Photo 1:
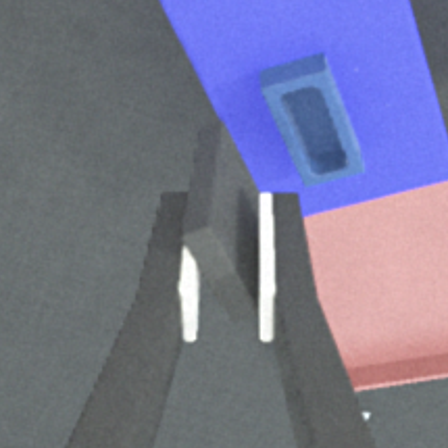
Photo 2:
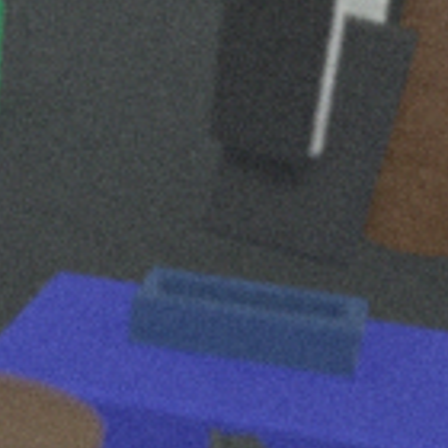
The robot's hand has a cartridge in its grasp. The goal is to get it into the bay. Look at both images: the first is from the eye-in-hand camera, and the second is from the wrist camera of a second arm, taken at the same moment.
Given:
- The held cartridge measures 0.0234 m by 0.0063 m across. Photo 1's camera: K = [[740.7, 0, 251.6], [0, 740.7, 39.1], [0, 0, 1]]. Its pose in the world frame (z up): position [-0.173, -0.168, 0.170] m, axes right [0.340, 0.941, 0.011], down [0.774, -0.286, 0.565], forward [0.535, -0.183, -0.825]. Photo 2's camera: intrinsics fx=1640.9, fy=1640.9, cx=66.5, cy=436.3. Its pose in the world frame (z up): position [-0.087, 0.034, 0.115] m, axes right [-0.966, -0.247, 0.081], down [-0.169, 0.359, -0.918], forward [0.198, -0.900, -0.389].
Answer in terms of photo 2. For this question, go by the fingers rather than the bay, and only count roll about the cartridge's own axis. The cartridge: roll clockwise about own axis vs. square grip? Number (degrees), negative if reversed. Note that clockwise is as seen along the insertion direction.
-23
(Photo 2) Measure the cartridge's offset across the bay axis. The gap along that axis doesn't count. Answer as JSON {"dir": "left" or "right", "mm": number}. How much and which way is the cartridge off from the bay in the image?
{"dir": "right", "mm": 3}
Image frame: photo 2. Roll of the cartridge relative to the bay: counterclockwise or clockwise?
counterclockwise
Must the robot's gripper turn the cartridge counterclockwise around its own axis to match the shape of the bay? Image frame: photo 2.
no
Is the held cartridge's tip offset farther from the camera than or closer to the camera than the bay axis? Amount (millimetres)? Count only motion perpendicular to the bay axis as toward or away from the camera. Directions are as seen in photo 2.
20 mm farther
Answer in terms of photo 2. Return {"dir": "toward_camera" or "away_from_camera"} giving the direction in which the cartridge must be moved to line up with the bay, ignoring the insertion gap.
{"dir": "toward_camera"}
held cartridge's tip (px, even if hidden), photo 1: (231, 162)
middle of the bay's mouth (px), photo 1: (315, 133)
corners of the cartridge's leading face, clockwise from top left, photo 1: (201, 128), (221, 121), (260, 195), (240, 201)
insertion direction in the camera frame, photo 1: [-0.01, -0.57, 0.82]
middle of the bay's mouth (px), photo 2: (252, 296)
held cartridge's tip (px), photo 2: (277, 244)
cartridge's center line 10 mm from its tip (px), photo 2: (294, 182)
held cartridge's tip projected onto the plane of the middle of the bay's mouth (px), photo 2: (275, 260)
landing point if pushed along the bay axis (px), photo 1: (231, 154)
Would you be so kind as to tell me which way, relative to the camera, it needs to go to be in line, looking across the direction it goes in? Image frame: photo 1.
Toward the camera
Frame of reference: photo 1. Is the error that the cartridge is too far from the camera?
Yes
